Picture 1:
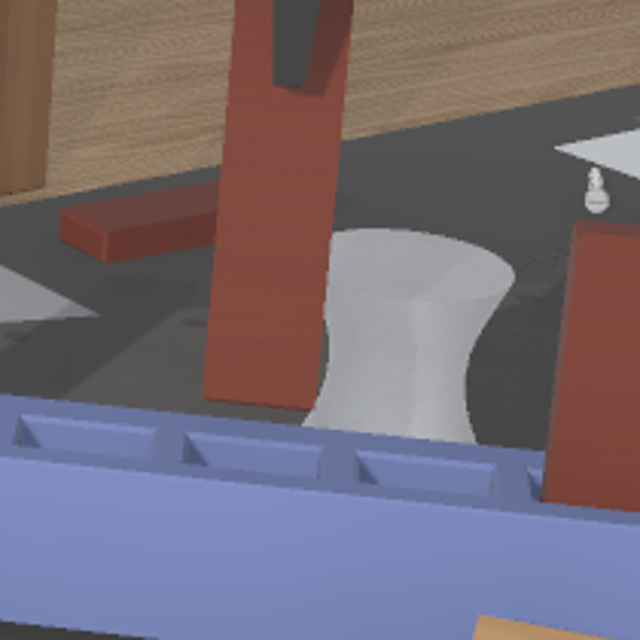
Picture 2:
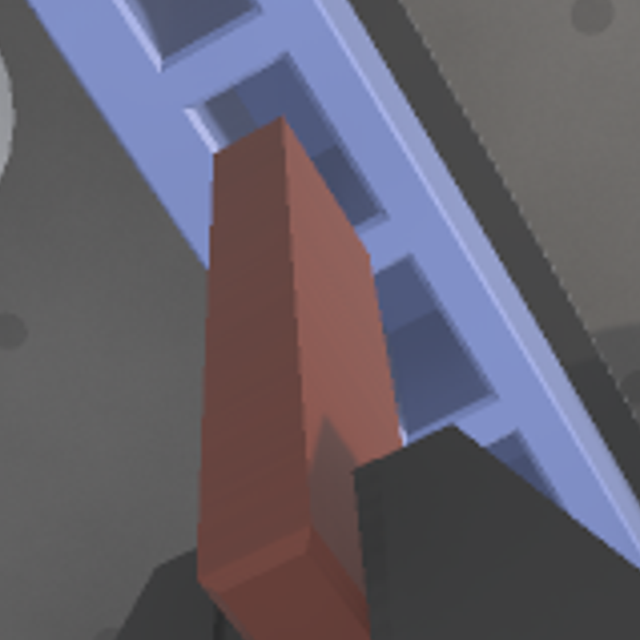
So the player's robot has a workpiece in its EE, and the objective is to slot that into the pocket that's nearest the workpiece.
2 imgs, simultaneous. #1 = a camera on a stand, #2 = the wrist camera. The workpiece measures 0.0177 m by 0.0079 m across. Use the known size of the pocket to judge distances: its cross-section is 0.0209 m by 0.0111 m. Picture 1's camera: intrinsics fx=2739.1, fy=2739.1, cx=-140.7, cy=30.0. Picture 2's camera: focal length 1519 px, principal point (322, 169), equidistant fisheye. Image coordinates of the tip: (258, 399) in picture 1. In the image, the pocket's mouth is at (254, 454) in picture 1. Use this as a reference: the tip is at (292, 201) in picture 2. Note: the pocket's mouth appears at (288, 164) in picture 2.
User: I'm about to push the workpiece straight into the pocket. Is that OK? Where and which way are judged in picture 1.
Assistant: Yes. It's lined up and straight, so push it straight in.
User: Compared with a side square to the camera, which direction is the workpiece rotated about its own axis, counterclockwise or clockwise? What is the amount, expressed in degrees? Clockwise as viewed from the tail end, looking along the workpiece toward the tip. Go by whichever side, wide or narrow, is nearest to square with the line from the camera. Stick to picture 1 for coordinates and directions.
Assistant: Counterclockwise, 0.6°
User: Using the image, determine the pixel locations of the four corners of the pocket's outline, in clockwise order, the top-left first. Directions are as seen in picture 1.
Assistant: (190, 434), (320, 448), (320, 476), (186, 461)
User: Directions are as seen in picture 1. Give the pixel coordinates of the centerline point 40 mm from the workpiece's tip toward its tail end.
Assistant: (279, 159)
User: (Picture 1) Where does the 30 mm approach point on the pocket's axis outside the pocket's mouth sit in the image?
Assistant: (270, 278)
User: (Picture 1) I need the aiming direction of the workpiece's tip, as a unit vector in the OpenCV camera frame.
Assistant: [-0.04, 0.96, 0.27]
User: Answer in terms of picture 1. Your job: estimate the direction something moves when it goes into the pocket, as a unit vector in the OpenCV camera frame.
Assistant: [-0.05, 0.96, 0.26]
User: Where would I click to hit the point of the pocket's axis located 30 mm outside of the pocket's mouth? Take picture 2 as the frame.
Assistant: (297, 292)
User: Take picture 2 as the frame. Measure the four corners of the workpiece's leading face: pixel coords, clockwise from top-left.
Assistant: (226, 153), (278, 124), (356, 247), (305, 274)
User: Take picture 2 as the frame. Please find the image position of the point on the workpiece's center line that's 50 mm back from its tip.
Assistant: (314, 480)
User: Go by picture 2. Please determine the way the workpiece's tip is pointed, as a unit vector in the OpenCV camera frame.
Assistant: [-0.05, -0.38, 0.92]
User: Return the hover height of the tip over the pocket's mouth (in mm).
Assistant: 9.6 mm
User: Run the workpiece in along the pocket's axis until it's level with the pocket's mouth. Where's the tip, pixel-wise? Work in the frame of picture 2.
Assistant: (290, 164)
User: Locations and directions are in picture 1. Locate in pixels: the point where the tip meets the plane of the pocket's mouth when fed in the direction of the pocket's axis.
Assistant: (253, 455)
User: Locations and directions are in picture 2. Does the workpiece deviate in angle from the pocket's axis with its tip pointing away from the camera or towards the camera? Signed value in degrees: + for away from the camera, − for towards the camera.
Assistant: 0.1
